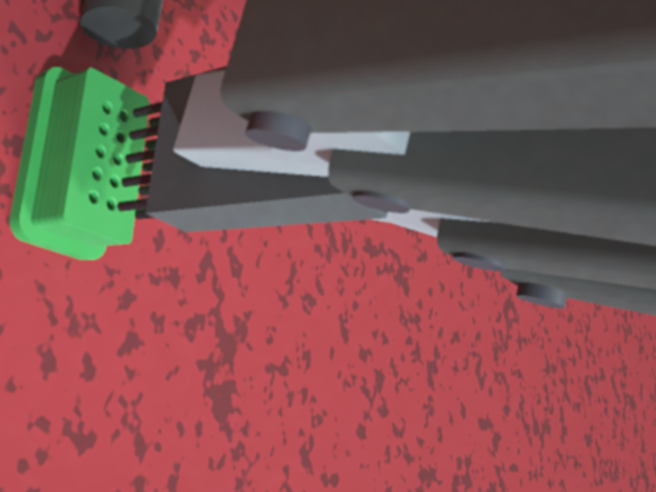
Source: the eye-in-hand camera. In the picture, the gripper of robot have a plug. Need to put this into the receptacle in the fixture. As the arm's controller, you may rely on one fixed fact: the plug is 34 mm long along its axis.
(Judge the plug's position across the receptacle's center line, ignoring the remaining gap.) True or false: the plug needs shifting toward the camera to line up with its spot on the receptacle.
False
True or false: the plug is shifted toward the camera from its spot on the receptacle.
True
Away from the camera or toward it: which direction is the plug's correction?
Away from the camera.
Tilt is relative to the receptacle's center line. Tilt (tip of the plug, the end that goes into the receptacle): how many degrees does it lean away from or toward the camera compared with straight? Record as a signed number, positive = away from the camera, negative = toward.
-2°
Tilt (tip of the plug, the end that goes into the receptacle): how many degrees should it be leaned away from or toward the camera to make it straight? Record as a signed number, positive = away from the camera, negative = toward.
2°
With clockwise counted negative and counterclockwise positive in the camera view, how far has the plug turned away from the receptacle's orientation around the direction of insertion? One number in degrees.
-2°
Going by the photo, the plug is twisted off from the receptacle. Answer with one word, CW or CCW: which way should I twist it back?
CCW
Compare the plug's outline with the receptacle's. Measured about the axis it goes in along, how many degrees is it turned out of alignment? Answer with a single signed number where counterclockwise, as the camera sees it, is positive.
-2 degrees
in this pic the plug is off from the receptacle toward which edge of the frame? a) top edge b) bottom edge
b
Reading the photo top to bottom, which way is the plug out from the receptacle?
Toward the bottom
